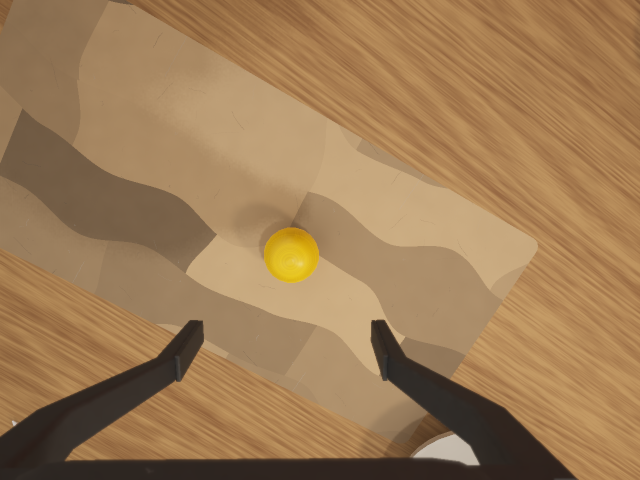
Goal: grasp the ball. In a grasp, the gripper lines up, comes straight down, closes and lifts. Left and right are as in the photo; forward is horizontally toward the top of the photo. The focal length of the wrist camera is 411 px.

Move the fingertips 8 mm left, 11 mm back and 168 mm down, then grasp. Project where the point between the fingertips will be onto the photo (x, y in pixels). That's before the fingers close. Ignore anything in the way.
(290, 255)

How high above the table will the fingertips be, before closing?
4 mm

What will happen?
It's held firmly, and lifts cleanly.

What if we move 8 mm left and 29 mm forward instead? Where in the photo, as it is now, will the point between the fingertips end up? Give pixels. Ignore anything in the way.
(265, 258)

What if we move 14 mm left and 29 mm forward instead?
(249, 259)
